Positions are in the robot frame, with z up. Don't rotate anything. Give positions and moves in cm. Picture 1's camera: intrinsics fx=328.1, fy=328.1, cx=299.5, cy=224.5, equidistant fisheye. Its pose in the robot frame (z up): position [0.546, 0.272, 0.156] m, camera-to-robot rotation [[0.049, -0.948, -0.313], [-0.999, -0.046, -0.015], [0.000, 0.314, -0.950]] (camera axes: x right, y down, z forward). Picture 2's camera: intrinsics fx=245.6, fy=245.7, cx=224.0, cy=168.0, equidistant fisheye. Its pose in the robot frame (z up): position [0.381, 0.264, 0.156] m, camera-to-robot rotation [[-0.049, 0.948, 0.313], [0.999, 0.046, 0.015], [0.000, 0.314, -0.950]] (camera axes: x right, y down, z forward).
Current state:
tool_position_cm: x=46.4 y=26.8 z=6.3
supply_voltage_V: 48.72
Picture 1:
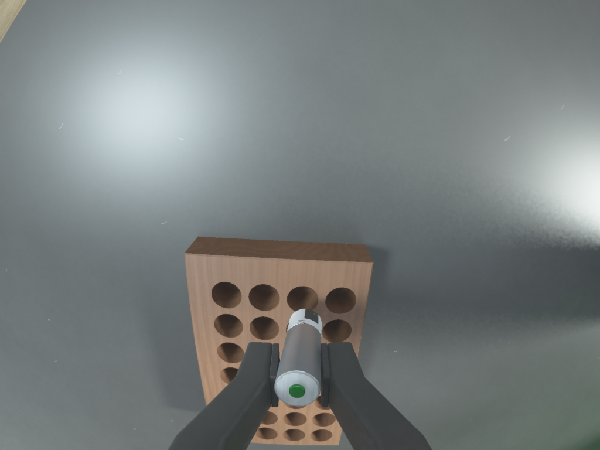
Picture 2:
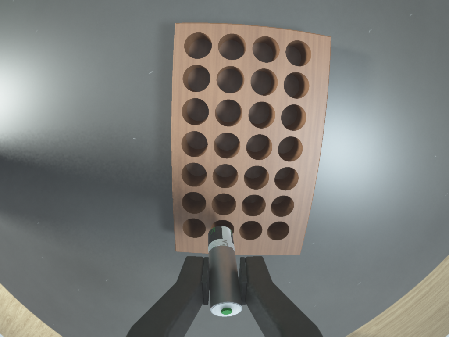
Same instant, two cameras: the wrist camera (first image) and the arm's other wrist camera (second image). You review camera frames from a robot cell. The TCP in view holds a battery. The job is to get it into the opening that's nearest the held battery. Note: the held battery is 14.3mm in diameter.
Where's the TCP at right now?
x=46.4 y=26.8 z=6.3
